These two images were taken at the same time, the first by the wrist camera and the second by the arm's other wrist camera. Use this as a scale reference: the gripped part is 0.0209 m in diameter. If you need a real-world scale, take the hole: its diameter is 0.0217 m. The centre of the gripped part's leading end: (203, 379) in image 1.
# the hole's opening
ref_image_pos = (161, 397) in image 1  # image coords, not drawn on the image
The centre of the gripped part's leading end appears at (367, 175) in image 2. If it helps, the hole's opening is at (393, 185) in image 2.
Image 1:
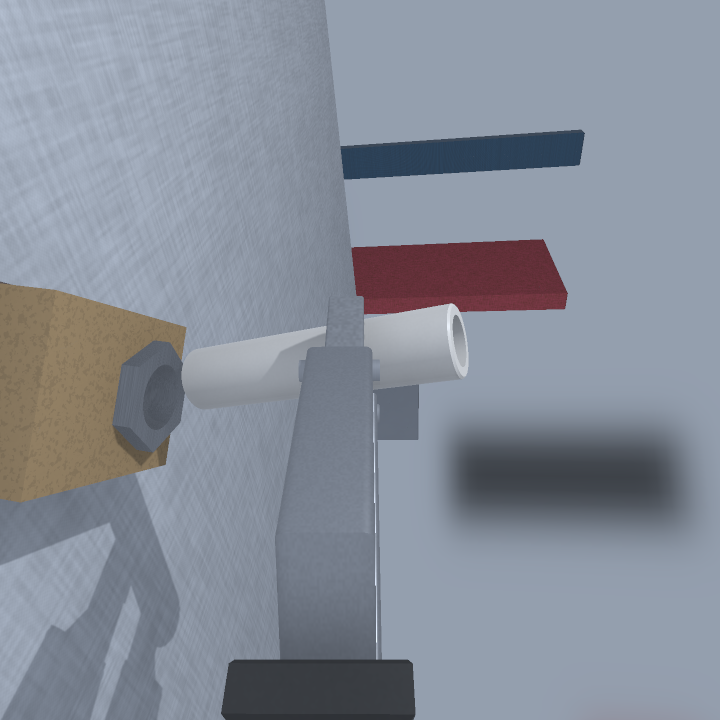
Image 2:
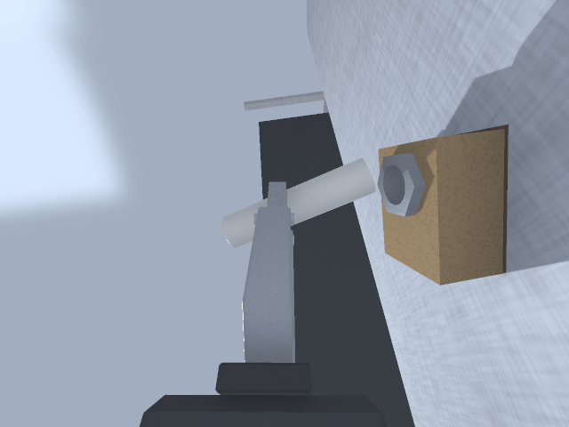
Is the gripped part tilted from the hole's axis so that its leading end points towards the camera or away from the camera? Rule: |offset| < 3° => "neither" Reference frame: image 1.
Away
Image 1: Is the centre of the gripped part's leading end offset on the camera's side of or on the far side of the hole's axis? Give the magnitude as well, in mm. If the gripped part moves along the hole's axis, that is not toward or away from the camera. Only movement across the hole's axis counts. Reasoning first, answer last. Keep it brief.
Image 1: leading end at (203, 379), hole at (161, 397)
Image 2: leading end at (367, 175), hole at (393, 185)
Let g be the gap along the axis, d the offset away from image 1's camera, and s the offset downward in image 1
s ≈ -7.9 mm
In image 1 it looks 12.0 mm out along the axis: 0.88 g + 0.47 d + 0.01 s = 12.0
In image 2 it looks -7.5 mm across the axis (down is positive): -0.99 d + 0.16 s = -7.5
Solving: g = 10.4 mm, d = 6.3 mm
Answer: 6.3 mm to the far side
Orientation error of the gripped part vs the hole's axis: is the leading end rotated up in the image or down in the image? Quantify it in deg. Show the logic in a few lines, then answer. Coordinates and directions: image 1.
Leading end at (203, 379)
50 mm back along its center line: (334, 359)
If it were straight, that would be at (347, 398)
The difference has a component of 34.4 px up in the image
At about 3.18 px/mm, that's 34.4 / 3.18 = 10.8 mm
Its back end leans asin(10.8 / 50) = 12° that way, so its leading end points down in the image
Answer: 12° down
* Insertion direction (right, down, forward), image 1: [-0.98, -0.12, 0.14]
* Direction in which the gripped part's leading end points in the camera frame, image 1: [-0.91, 0.13, 0.40]
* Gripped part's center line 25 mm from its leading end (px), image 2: (325, 192)
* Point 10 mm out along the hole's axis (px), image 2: (375, 187)
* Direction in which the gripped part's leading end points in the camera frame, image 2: [0.91, -0.37, -0.18]
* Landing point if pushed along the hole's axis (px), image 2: (385, 172)
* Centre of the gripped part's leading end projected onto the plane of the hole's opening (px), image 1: (175, 375)
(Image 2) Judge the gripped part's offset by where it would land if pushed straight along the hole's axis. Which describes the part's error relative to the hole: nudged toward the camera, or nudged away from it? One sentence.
It's nudged away from the camera.
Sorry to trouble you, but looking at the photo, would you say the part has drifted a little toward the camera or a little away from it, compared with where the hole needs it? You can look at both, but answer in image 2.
away
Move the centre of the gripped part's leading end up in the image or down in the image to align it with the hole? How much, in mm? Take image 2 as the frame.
7.3 mm down
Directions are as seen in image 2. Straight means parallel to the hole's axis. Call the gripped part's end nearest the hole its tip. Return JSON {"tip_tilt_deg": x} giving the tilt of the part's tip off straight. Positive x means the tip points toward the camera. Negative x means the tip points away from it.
{"tip_tilt_deg": 15}
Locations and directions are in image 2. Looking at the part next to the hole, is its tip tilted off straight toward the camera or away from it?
Its tip is tilted off toward the camera.
